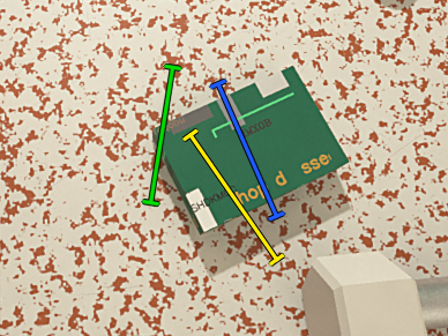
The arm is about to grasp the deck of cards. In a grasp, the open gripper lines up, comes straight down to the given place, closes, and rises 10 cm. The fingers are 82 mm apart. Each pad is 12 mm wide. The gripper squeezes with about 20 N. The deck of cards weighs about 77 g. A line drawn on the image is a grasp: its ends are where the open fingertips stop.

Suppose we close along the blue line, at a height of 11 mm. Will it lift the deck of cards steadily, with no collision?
Yes.
